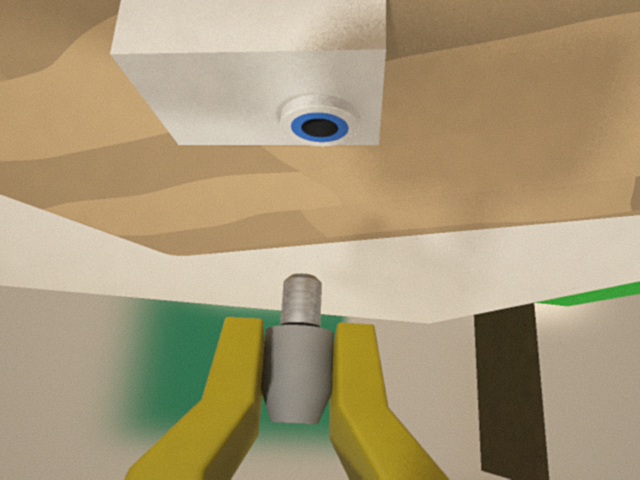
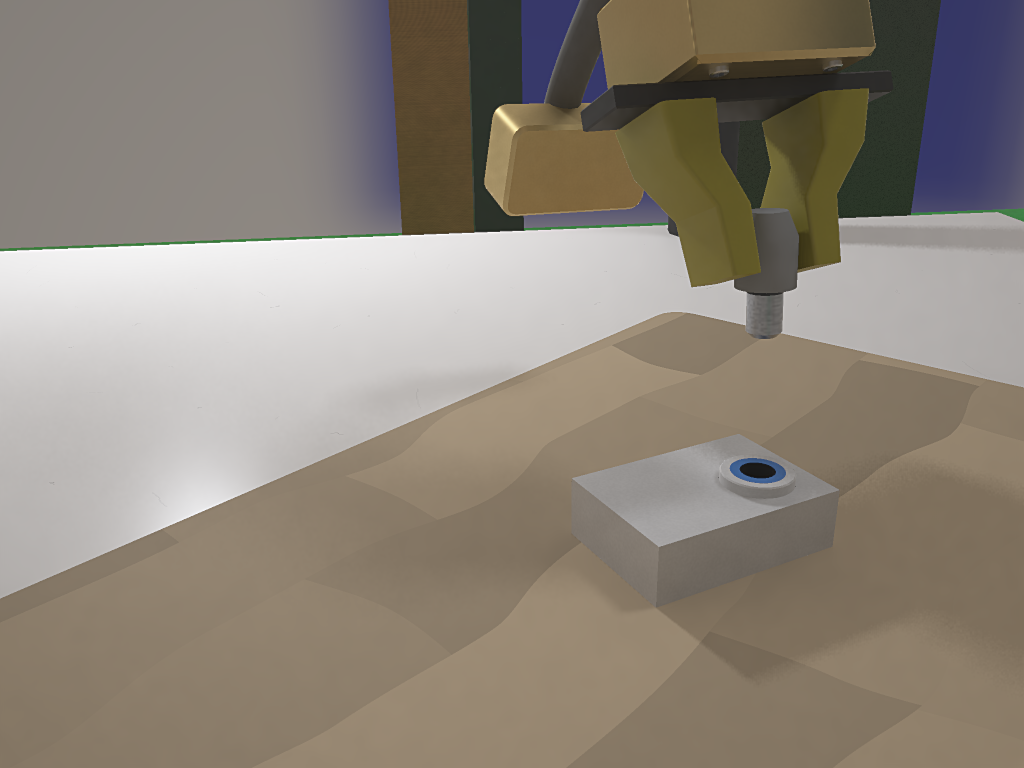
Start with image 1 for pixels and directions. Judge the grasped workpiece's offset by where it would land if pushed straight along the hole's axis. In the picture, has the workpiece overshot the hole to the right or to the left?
It has overshot to the left.
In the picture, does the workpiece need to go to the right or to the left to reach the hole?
It needs to go to the right.
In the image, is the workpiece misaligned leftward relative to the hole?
Yes
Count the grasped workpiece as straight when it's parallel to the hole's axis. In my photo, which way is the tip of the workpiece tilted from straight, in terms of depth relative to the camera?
Away from the camera
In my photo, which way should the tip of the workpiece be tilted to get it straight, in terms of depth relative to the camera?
Toward the camera
